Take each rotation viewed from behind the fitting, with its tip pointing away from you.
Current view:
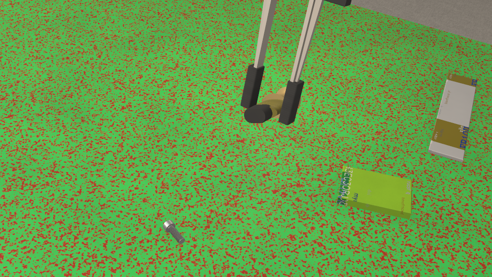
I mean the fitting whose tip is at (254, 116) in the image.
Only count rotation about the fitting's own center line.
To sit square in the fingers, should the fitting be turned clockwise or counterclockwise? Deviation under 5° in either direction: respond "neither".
counterclockwise
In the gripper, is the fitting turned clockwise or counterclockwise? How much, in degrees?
22° clockwise
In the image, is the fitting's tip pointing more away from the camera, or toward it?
toward
